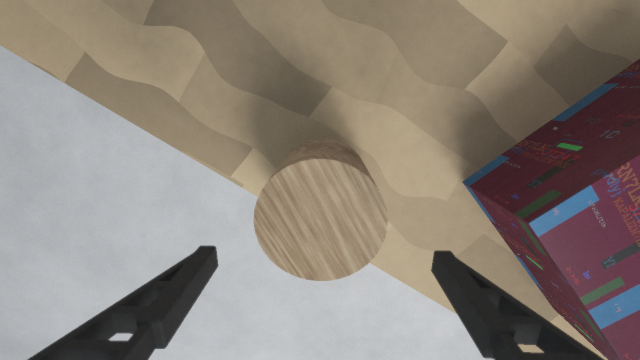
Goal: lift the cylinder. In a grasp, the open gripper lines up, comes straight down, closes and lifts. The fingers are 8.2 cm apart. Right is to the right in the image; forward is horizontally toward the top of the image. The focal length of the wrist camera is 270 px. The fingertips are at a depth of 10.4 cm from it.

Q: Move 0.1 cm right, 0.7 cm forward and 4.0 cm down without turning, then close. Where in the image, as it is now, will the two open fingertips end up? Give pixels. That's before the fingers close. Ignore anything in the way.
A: (247, 200) and (406, 203)

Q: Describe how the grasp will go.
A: It's held firmly, and lifts cleanly.

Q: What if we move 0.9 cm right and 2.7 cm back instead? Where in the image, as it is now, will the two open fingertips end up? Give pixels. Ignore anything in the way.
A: (245, 312) and (445, 317)

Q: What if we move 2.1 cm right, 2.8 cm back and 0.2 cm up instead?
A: (274, 320) and (479, 326)

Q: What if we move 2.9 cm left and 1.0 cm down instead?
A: (158, 241) and (352, 245)
